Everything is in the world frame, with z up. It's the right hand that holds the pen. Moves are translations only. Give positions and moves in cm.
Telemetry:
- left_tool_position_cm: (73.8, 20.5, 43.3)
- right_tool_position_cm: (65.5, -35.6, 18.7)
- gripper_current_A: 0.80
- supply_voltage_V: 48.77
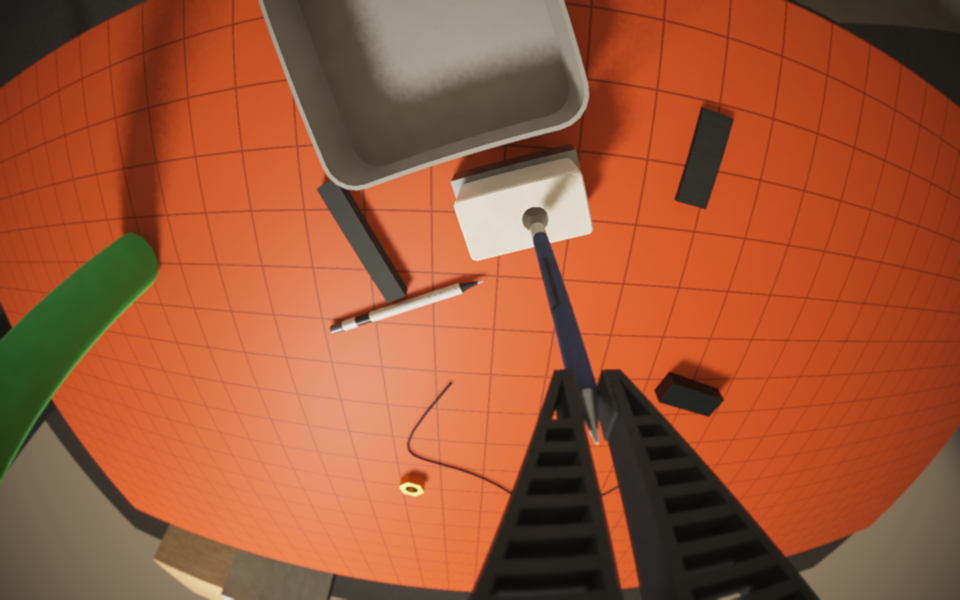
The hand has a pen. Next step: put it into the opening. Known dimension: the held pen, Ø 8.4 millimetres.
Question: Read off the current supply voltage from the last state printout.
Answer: 48.77 V
